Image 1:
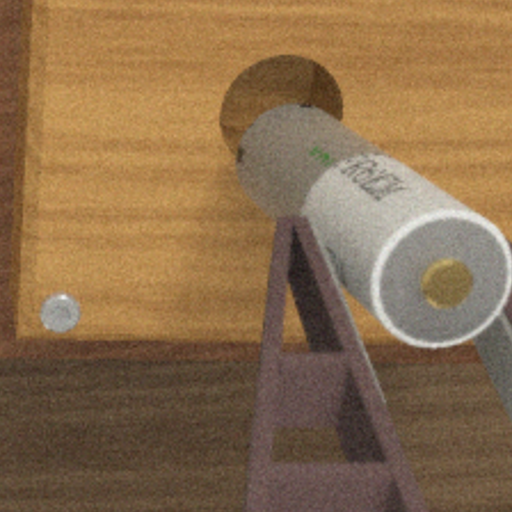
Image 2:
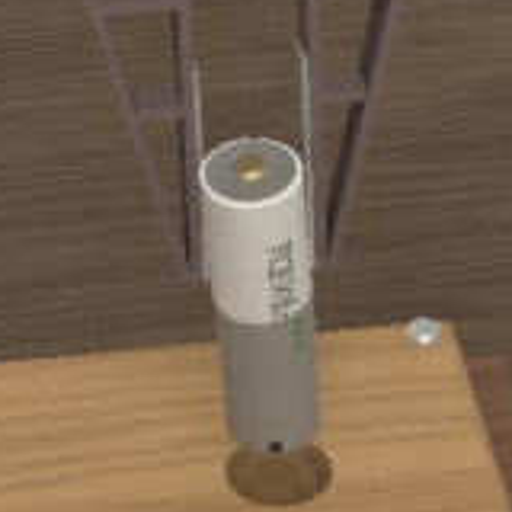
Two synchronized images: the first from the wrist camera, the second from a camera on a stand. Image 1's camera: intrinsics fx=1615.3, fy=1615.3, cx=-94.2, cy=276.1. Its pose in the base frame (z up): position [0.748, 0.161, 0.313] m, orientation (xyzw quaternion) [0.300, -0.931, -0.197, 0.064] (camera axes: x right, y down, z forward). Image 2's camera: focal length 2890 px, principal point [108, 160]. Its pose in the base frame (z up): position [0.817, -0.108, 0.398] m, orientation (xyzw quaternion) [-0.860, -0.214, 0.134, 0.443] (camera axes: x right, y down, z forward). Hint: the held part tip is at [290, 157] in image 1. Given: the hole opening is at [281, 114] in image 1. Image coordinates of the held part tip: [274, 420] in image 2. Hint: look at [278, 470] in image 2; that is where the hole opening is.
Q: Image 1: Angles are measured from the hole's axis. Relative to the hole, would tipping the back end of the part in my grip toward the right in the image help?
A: No
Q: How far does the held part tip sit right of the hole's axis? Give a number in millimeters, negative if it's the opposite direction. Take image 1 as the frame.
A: 0.0
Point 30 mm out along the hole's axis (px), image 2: [276, 312]
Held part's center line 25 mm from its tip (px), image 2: [262, 300]
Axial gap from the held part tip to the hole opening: 6.9 mm
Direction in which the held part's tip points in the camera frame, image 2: [0.10, 0.75, 0.65]
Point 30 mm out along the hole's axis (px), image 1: [337, 197]
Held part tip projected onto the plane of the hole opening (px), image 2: [274, 455]
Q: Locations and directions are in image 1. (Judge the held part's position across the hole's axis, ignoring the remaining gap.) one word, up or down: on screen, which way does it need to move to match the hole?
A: up
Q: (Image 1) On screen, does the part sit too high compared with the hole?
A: No
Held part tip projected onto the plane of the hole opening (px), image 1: [278, 140]
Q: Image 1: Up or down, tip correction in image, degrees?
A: Up 6°
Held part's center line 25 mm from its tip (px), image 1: [357, 211]
